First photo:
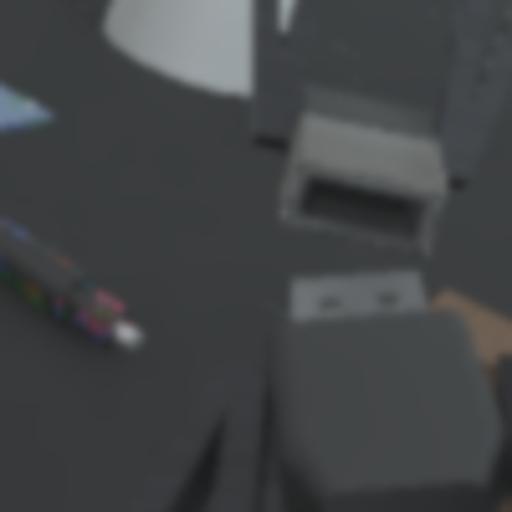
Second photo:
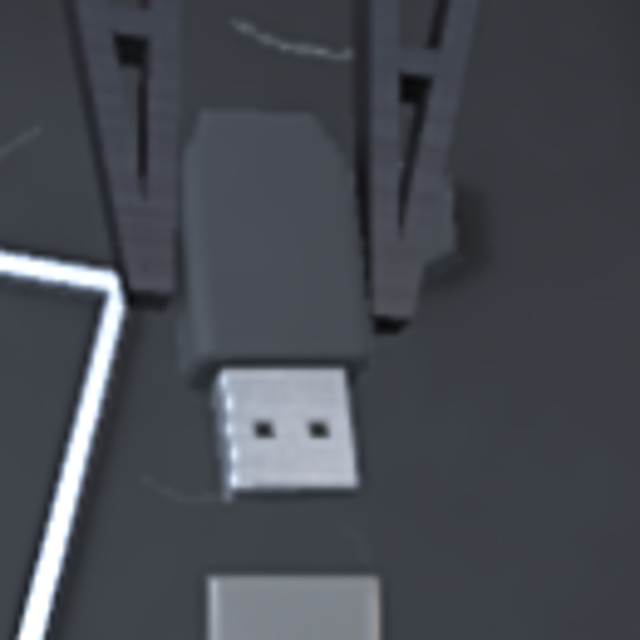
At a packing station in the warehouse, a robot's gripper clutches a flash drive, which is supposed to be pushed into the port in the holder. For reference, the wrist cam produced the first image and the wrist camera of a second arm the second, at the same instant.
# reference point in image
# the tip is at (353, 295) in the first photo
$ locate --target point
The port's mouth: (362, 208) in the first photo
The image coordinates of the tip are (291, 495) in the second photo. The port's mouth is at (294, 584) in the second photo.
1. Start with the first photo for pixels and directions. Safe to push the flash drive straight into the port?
Not yet. Tilt the flash drive's back end 6 degrees left, pivoting on its tip. Turn it 15 degrees clockwise, as seen from its back end. Move the flash drive 0.9 mm right and 4.8 mm to the near side. Then guide it straight in.
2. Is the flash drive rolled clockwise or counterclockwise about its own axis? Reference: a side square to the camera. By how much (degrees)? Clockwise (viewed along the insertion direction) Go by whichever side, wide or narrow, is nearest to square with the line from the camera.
clockwise, 9 degrees
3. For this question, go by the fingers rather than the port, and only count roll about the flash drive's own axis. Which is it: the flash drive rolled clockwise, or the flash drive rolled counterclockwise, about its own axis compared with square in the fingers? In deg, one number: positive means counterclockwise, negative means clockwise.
0
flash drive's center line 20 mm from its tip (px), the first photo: (377, 401)
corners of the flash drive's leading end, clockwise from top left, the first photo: (289, 279), (416, 269), (417, 311), (292, 321)
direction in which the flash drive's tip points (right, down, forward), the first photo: [-0.06, -0.45, 0.89]
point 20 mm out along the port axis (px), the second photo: (294, 373)
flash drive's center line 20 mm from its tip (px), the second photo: (270, 297)
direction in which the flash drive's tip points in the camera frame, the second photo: [0.09, 0.97, -0.20]
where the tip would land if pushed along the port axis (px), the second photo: (291, 596)
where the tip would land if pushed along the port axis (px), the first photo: (353, 252)
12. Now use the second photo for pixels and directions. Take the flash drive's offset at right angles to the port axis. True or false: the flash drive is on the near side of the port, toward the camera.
False
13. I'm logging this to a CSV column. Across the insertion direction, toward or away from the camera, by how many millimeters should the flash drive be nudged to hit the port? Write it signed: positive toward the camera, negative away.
4.9
